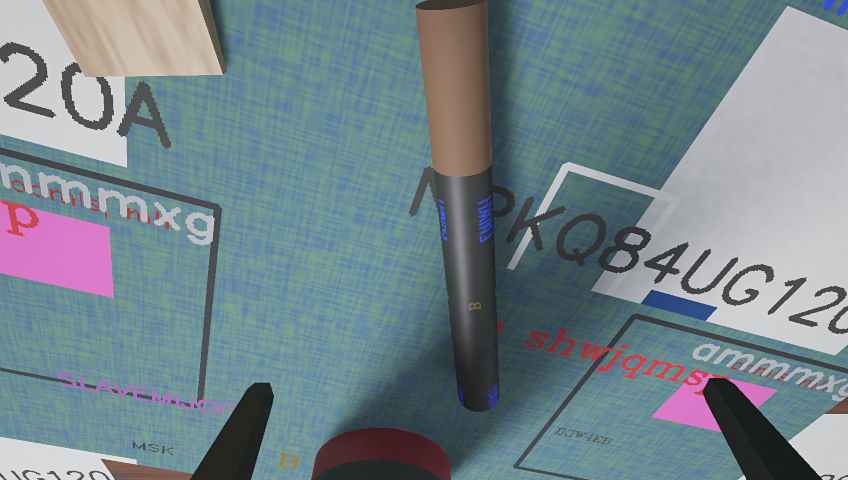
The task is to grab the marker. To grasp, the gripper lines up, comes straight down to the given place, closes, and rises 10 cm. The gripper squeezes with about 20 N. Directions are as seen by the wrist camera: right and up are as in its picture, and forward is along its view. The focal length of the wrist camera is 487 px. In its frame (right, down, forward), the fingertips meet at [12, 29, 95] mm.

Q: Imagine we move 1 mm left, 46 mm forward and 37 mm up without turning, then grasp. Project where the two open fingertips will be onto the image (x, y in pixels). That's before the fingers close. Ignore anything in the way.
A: [318, 211] and [609, 207]

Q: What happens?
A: It's held firmly, and lifts cleanly.
